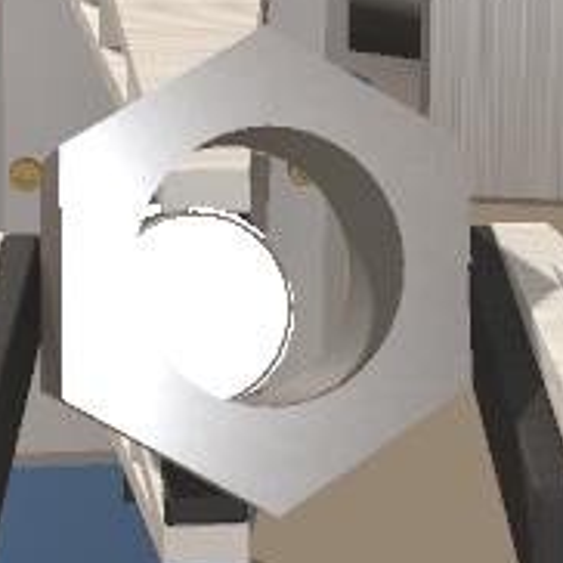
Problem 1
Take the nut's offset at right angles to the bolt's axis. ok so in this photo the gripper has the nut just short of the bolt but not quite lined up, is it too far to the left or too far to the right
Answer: too far to the right
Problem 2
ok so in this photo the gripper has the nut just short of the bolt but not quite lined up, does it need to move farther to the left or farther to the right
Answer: farther to the left
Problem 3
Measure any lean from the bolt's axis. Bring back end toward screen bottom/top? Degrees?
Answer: Toward screen bottom, 5°
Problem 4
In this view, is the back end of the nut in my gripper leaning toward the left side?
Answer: No
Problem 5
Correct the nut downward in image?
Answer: Yes
